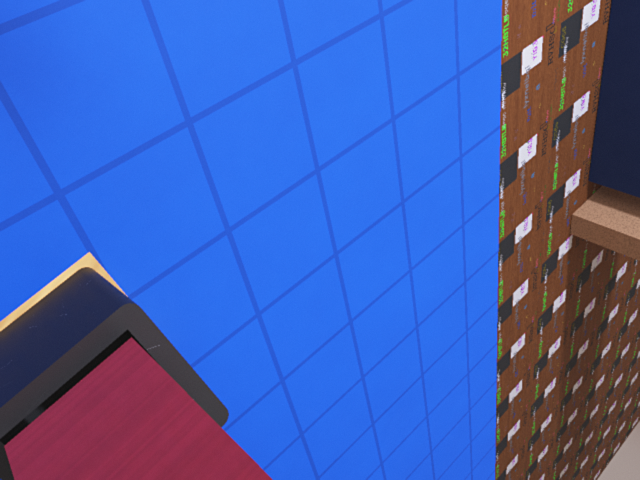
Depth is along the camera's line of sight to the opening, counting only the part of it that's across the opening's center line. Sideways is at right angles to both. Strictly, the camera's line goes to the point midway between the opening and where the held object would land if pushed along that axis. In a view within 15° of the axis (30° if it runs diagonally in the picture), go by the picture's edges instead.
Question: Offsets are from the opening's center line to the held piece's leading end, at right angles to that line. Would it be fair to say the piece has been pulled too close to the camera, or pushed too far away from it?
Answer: pulled
